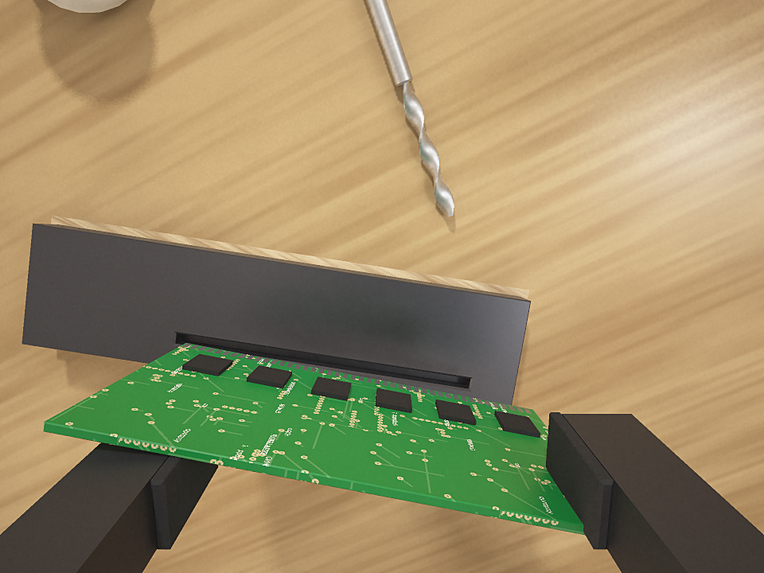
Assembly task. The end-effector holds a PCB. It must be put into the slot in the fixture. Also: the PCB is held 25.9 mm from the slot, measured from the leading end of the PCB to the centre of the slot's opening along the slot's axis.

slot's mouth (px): (322, 361)
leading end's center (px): (359, 379)
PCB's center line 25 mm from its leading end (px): (351, 414)
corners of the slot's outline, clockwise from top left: (178, 334), (468, 379), (466, 389), (176, 344)
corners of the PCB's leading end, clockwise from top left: (194, 344), (524, 407), (522, 413), (193, 350)
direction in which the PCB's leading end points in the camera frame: [0.02, -0.11, 0.99]
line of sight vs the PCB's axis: 17°
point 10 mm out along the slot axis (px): (318, 370)
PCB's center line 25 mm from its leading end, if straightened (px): (353, 412)
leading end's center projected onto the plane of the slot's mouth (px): (363, 355)
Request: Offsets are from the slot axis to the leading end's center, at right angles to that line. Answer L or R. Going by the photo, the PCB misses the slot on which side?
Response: R
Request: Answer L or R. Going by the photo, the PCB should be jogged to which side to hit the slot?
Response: L
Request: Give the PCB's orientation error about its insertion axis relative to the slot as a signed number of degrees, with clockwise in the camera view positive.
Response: 2°
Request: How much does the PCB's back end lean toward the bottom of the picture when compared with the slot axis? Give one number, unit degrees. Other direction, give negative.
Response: 1
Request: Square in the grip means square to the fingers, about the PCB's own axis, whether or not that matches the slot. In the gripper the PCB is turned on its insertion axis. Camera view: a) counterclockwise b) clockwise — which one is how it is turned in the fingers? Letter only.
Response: b
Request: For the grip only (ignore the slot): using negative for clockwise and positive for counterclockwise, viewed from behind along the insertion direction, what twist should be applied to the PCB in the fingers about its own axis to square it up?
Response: 11°
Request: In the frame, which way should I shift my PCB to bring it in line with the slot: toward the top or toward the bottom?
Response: bottom
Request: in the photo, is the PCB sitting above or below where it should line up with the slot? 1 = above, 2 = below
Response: 1
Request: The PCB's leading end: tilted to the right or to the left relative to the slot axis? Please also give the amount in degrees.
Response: 1° right
